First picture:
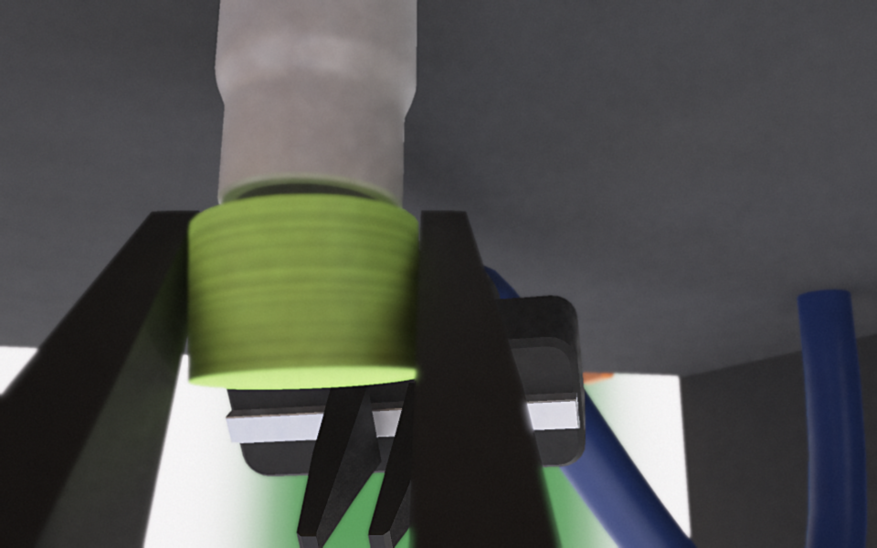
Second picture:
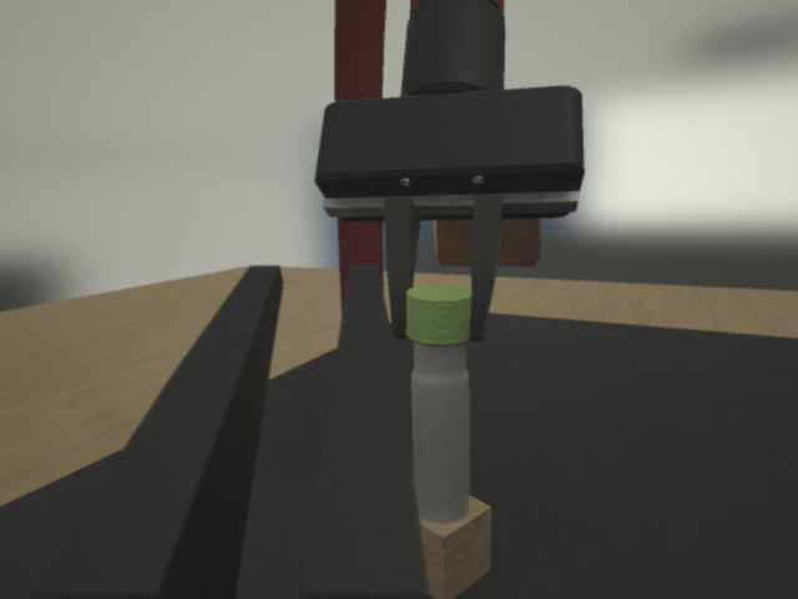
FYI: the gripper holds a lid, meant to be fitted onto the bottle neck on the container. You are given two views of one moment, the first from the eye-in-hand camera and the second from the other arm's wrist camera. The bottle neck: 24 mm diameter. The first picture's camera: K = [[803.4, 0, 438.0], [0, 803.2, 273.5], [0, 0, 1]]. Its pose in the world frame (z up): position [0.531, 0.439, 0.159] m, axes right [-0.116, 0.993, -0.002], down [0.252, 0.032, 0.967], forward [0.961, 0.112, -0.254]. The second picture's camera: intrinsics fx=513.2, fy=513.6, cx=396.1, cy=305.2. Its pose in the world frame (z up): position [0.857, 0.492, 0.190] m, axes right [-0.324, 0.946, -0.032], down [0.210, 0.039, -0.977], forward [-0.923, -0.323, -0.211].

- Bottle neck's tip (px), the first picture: [311, 210]
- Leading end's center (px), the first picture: [306, 227]
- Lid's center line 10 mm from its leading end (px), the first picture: [307, 302]
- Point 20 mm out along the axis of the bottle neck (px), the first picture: [304, 360]
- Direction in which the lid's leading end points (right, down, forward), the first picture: [-0.05, -0.98, 0.21]
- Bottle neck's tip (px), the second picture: [439, 338]
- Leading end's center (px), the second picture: [437, 334]
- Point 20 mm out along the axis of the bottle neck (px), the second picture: [438, 296]
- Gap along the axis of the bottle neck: 2 mm
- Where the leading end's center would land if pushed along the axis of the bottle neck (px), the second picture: [437, 338]
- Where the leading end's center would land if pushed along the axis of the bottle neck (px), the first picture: [307, 211]
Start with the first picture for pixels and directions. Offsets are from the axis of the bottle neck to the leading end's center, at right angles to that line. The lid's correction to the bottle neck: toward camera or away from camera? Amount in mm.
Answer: Toward camera, 1 mm.
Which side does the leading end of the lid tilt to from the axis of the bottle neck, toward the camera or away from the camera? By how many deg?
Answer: 2 degrees toward
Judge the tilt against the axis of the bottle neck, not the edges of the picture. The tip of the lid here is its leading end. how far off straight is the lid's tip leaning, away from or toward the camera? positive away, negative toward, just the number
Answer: -2°
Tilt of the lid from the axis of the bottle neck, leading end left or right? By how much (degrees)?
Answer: 3 degrees left
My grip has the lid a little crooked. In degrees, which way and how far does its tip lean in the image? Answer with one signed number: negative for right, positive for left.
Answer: 3°
